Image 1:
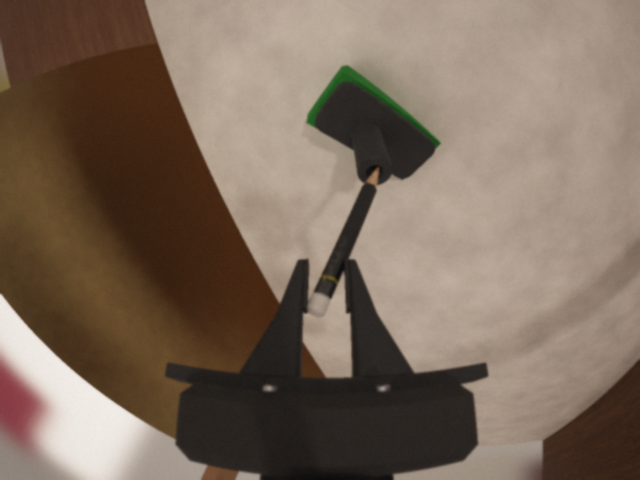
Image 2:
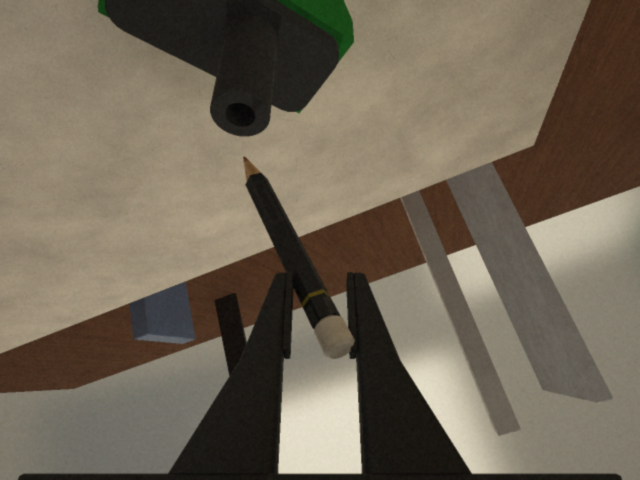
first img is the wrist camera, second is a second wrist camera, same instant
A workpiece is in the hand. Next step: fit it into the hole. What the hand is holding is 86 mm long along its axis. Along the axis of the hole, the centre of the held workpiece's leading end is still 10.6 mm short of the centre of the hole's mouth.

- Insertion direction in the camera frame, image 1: [0.00, -0.76, 0.65]
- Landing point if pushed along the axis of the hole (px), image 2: [246, 136]

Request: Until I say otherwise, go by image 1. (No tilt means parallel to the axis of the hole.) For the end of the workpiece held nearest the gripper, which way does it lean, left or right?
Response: left

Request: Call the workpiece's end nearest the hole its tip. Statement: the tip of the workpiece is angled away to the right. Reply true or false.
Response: true
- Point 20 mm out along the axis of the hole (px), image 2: [234, 155]
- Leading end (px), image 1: [378, 168]

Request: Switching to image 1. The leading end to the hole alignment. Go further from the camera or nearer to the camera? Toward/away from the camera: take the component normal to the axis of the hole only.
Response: Further

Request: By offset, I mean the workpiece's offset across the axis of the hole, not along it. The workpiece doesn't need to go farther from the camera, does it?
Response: Yes, it does.

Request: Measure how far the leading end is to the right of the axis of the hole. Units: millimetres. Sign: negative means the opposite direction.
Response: +2

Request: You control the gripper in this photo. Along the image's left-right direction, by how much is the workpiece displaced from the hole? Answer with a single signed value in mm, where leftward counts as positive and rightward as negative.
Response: -2 mm
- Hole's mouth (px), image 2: [240, 115]
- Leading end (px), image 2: [244, 157]
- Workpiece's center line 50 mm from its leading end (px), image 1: [346, 241]
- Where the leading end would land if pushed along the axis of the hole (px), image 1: [375, 157]
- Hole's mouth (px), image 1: [374, 172]

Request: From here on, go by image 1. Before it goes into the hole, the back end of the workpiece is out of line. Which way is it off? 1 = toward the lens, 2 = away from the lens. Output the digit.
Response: 2

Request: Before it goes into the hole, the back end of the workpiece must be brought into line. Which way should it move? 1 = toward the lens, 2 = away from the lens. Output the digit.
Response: 1
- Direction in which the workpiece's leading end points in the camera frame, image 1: [0.39, -0.80, 0.46]
